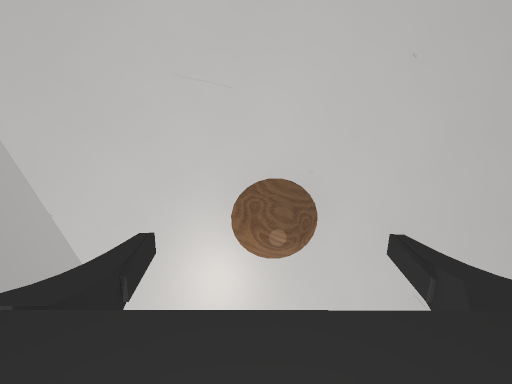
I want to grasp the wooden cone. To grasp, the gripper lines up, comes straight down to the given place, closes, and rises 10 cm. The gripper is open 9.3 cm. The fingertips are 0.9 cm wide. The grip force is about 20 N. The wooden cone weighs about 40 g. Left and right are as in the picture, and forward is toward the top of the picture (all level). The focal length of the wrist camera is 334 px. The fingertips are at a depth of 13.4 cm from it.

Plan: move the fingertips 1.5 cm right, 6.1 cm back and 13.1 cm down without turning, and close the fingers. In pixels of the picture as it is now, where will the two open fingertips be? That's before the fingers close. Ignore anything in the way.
[222, 239] and [334, 240]

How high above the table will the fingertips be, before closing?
2.1 cm

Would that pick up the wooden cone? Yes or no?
No
